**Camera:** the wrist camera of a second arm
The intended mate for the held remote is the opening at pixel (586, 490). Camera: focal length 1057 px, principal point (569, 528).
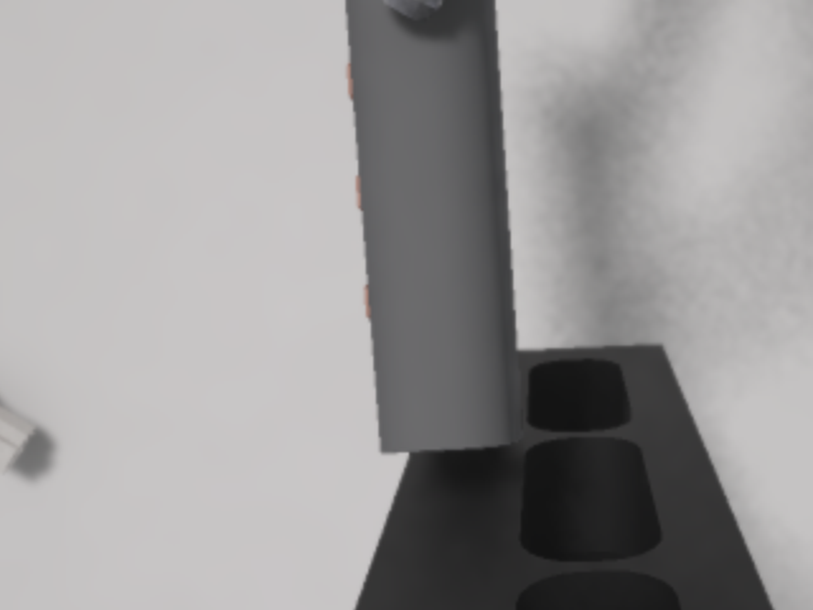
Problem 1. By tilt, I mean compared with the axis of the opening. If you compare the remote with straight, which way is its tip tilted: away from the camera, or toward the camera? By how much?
Toward the camera, 18 degrees
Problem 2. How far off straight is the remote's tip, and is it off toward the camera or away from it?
18°, toward the camera
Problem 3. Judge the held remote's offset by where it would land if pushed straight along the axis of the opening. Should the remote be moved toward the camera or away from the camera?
toward the camera
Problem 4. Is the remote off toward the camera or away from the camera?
away from the camera
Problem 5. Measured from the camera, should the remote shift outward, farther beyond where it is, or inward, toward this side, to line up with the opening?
Inward
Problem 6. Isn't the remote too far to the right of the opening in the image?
No
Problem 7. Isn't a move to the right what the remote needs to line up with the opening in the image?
Yes
